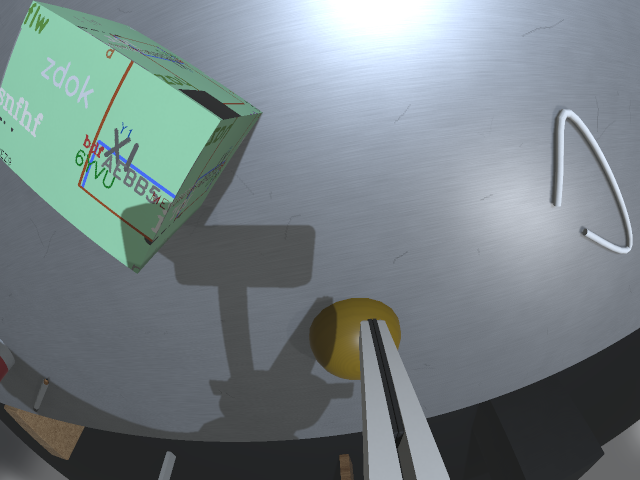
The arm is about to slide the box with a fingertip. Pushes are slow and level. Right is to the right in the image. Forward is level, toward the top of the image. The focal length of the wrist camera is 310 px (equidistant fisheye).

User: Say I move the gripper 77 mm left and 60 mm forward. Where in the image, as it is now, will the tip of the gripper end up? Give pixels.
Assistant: (116, 156)

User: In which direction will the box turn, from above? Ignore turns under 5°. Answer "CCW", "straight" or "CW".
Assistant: straight

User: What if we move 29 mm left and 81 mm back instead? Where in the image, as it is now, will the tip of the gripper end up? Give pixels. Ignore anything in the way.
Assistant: (296, 442)

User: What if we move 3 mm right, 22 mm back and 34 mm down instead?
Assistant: (362, 315)

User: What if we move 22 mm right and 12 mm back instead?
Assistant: (424, 347)

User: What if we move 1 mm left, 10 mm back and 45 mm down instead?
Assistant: (352, 282)

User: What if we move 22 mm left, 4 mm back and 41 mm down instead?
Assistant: (307, 276)

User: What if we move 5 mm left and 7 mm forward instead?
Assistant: (358, 311)

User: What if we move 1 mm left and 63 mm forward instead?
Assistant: (382, 130)

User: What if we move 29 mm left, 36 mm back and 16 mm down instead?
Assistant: (293, 365)
